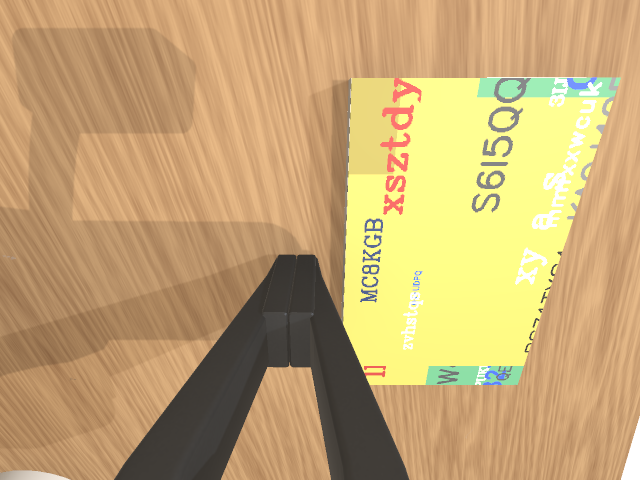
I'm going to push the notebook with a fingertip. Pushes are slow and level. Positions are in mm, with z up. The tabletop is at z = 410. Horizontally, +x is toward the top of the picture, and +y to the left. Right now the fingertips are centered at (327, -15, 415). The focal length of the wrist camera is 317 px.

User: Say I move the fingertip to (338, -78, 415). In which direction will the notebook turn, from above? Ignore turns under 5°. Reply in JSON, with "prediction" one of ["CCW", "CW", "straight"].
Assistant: {"prediction": "straight"}

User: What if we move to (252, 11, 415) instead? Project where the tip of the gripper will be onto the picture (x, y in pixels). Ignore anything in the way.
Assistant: (253, 396)

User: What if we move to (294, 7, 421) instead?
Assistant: (251, 343)

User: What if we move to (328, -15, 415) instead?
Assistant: (297, 274)

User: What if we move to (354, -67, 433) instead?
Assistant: (433, 237)

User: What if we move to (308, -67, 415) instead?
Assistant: (406, 312)
